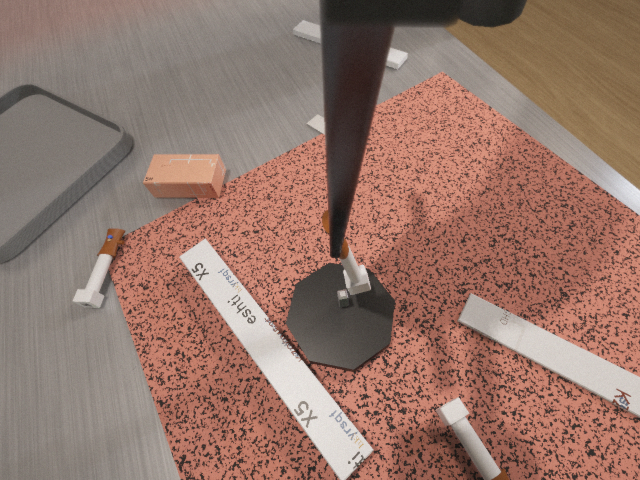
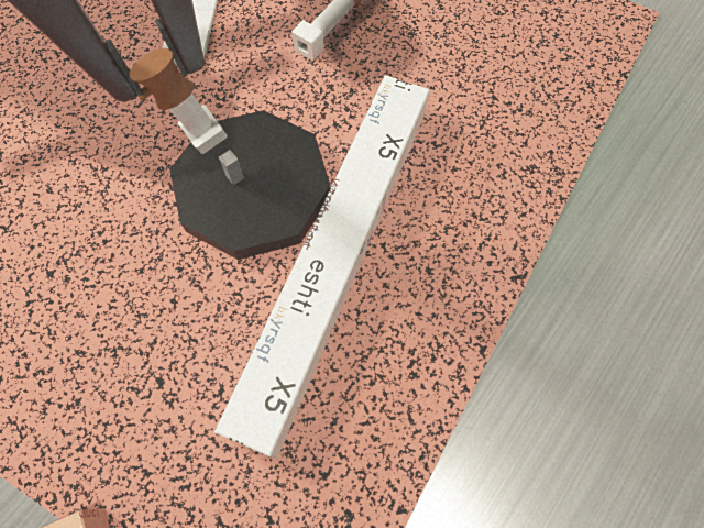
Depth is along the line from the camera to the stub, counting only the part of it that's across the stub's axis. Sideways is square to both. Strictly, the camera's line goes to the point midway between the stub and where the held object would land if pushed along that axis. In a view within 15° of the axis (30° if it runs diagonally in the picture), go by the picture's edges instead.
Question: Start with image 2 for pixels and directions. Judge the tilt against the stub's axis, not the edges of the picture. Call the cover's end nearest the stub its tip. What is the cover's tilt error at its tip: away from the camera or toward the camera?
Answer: The tip is off by 15° away from the camera.
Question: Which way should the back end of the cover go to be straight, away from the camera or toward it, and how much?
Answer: Away from the camera, 15 degrees.
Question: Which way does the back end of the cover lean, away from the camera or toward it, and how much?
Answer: Toward the camera, 15 degrees.
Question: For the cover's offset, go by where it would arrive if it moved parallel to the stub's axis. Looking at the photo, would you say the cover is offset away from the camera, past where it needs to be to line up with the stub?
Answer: Yes
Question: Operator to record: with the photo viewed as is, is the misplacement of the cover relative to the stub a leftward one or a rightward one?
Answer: Leftward
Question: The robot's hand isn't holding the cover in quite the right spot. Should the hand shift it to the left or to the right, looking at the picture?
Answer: It should shift it to the right.
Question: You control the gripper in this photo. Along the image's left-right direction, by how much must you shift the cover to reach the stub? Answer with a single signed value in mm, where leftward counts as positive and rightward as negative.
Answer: -4 mm
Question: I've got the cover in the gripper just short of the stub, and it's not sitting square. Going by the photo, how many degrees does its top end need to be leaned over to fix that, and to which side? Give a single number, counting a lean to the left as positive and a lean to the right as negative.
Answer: -7°
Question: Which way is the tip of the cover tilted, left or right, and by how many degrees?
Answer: Right, 7 degrees
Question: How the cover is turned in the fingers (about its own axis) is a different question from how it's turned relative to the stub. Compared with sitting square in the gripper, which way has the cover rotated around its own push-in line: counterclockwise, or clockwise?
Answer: It has rotated counterclockwise, by 10 degrees.
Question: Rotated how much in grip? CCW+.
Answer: +10°
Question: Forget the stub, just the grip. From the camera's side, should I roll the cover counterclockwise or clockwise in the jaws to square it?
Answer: clockwise
